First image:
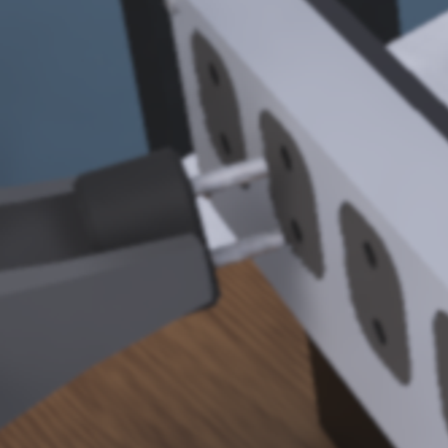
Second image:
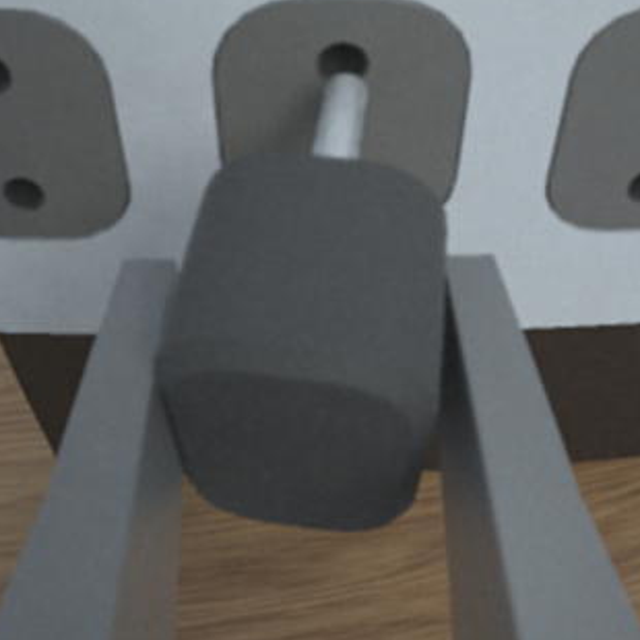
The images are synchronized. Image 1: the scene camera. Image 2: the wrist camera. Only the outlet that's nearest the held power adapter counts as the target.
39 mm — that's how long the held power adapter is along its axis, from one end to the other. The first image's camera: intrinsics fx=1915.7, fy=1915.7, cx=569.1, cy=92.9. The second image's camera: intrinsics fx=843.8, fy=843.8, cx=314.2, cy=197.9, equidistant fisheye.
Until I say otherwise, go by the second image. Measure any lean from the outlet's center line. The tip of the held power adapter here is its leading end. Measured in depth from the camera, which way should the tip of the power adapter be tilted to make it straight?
Away from the camera

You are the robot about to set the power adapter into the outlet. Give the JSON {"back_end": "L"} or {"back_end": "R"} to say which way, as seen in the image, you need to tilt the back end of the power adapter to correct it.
{"back_end": "R"}
